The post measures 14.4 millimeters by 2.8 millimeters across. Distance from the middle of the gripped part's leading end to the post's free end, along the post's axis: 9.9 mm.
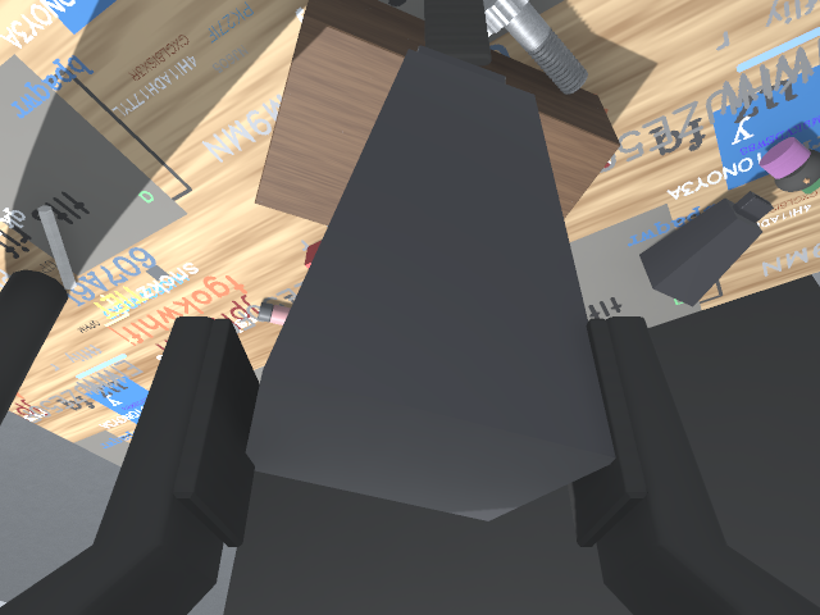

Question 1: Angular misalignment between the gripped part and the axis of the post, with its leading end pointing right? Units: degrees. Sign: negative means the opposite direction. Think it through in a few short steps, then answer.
Leading end at (457, 74)
50 mm back along its center line: (430, 269)
If it were straight, that would be at (472, 264)
The difference has a component of 43.2 px left
At about 6.48 px/mm, that's 43.2 / 6.48 = 6.7 mm
Its tail end leans asin(6.7 / 50) = 8° that way, so its leading end points right
Final answer: 8
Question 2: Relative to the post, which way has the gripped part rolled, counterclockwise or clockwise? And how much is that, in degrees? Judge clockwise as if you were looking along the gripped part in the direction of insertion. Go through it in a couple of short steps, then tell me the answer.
Across its leading end, its midline runs from (414, 58) to (499, 89)
Matched to the post, that would run from (412, 71) to (503, 78)
So it's rolled about 17° clockwise
Final answer: 17° clockwise
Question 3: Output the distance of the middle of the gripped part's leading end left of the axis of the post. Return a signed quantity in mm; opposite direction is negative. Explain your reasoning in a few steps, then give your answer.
Leading end at (457, 74), post at (458, 61)
Gap along the axis ≈ 9.9 mm
Pushed straight on, it lands at (455, 47)
Its miss has a component of 2.3 px left
Scale that way ≈ 4.68 px/mm
Offset = 2.3 / 4.68 = 0.5 mm
Final answer: 0.5
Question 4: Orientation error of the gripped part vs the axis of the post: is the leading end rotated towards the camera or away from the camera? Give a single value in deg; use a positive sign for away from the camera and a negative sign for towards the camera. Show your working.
If it were straight, the gripped part would be seen about 33° from end-on
It's seen about 35° from end-on
Its tail end leans 35 - 33 = 2° away from the camera, so its leading end points towards the camera
Final answer: -2
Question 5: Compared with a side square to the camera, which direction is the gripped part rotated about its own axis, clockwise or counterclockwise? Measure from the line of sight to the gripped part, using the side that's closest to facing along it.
clockwise
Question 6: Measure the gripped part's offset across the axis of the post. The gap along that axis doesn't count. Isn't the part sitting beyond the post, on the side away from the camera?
No
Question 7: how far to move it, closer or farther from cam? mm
farther, 3.4 mm
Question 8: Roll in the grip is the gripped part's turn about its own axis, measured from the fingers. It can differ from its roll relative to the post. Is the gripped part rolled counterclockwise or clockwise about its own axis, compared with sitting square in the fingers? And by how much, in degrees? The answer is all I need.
17° clockwise
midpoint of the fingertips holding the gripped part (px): (409, 360)
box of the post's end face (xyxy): [429, 58, 488, 64]
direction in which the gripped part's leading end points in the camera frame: [0.13, -0.83, 0.54]
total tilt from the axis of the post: 8°
